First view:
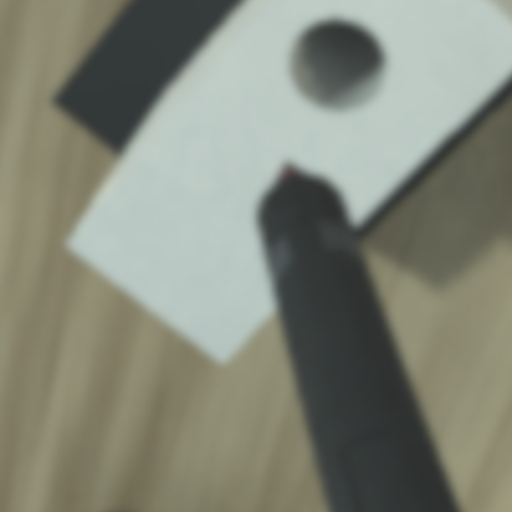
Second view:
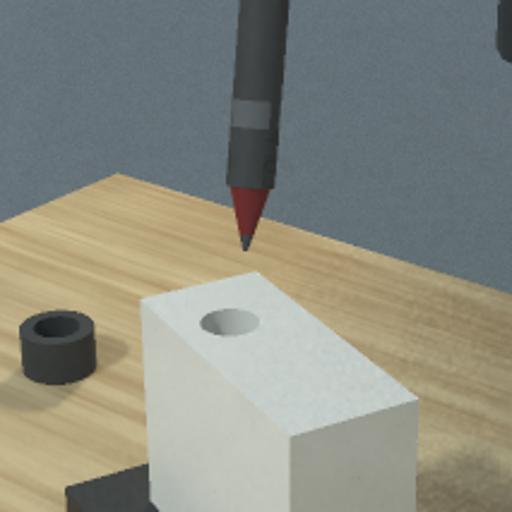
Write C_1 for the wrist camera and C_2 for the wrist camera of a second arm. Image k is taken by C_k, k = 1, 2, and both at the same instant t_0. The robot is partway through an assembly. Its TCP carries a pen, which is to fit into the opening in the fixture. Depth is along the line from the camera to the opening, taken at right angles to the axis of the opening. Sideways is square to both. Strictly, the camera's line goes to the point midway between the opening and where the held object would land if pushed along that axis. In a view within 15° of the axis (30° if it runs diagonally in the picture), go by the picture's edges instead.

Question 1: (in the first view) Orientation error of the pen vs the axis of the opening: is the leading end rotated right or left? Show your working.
Leading end at (286, 164)
50 mm back along its center line: (360, 408)
If it were straight, that would be at (178, 426)
The difference has a component of 161.7 px right
At about 11.75 px/mm, that's 161.7 / 11.75 = 13.8 mm
Its rear end leans asin(13.8 / 50) = 16° that way, so its leading end points left
Final answer: left
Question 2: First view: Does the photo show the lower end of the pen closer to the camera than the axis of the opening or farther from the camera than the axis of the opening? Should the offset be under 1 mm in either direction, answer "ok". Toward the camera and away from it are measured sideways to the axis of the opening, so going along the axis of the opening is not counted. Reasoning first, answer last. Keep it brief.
The first view: leading end at (286, 164), opening at (337, 65)
The second view: leading end at (245, 250), opening at (230, 322)
Let g be the gap along the axis, d the offset away from the first view's camera, and s the offset to the right in the first view
s ≈ -0.7 mm
In the first view it looks 12.5 mm out along the axis: 0.4 g + 0.91 d = 12.5
In the second view it looks 14.2 mm out along the axis: 0.89 g - 0.33 d + 0.32 s = 14.2
Solving: g = 18.3 mm, d = 5.7 mm
Final answer: farther
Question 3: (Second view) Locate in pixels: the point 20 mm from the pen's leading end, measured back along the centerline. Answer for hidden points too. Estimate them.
(253, 151)
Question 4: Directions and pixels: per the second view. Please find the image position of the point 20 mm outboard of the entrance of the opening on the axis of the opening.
(227, 234)
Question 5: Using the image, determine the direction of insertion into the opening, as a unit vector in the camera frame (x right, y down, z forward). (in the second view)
[0.01, 0.90, 0.44]
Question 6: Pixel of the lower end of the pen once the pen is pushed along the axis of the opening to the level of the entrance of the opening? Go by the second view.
(246, 331)
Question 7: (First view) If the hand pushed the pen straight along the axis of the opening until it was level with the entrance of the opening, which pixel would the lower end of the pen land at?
(315, 100)
